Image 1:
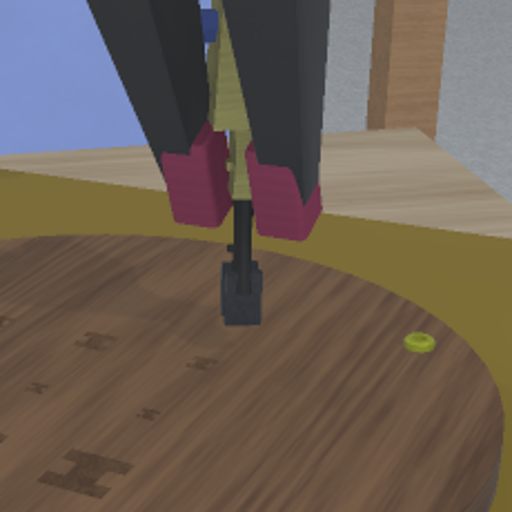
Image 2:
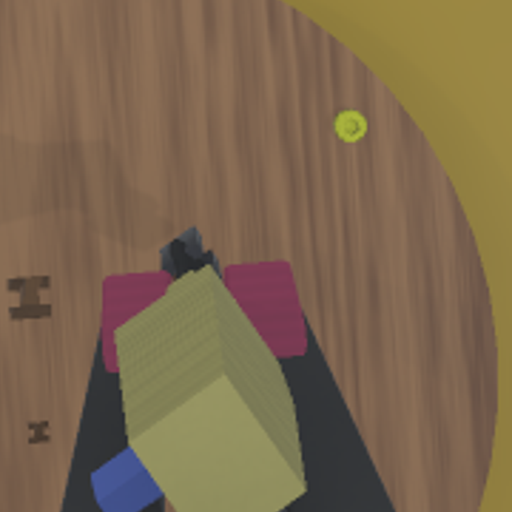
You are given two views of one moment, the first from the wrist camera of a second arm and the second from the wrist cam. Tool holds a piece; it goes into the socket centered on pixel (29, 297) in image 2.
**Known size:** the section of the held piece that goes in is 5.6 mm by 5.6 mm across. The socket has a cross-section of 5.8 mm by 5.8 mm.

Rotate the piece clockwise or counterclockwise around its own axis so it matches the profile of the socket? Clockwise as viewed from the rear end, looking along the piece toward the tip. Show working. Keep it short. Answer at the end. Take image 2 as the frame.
Across its tip, its midline runs from x=171, y=265 to x=205, y=241
Matched to the socket, that would run from x=168, y=255 to x=209, y=251
So it's rolled about 31° counterclockwise
Answer: clockwise
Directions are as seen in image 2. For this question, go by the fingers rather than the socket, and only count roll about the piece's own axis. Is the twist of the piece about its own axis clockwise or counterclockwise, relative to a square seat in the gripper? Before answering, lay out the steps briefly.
Across its tip, its midline runs from x=171, y=265 to x=205, y=241
Square in the fingers, that would run from x=168, y=255 to x=209, y=251
So it's rolled about 31° counterclockwise
Answer: counterclockwise
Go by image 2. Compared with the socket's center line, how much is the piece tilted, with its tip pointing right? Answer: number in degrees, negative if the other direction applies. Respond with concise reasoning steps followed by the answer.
Tip at x=188, y=253
50 mm back along its center line: x=215, y=451
If it were straight, that would be at x=215, y=451
The difference has a component of 0.0 px left
At about 12.94 px/mm, that's 0.0 / 12.94 = 0.0 mm
Its rear end leans asin(0.0 / 50) = 0° that way
Answer: 0
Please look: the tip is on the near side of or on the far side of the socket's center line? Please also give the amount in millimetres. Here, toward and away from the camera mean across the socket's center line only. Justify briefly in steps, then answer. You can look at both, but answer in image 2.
Image 2: tip at x=188, y=253, socket at x=29, y=297
Image 1: tip at x=240, y=318, socket at x=95, y=341
Let g be the gap along the axis, d the offset away from image 2's camera, and s the offset to the right in image 2
s ≈ 20.6 mm
In image 2 it looks -12.2 mm out along the axis: 0.35 g + 0.91 d - 0.21 s = -12.2
In image 1 it looks 3.0 mm out along the axis: 0.91 g - 0.32 d - 0.28 s = 3.0
Solving: g = 5.8 mm, d = -10.9 mm
Answer: 10.9 mm to the near side
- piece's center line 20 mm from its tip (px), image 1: x=243, y=197
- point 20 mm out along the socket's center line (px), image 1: x=93, y=226
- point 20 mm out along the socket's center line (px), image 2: x=5, y=358
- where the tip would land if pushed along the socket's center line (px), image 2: x=187, y=240
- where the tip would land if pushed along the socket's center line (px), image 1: x=239, y=352
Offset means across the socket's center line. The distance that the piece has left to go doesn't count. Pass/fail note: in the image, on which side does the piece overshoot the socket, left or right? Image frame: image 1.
Right
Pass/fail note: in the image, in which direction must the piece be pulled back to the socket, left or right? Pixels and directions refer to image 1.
Left
